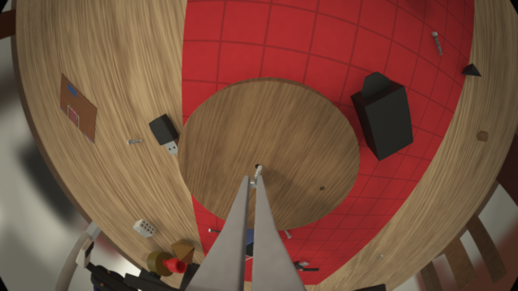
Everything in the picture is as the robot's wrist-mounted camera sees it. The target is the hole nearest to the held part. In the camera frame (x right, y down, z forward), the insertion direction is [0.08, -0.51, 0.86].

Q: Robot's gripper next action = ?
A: Tilt the held part's tail end 9 degrees to the right, pivoting on its tip. Move the held part 2 mm to the left and 2 mm away from the viewer. Then slide it straight in.
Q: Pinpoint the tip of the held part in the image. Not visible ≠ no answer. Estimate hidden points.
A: [260, 166]
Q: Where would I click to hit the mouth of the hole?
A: [258, 166]
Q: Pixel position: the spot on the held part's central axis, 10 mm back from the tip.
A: [256, 176]
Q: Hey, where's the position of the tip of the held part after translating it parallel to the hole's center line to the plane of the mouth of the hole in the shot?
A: [260, 164]
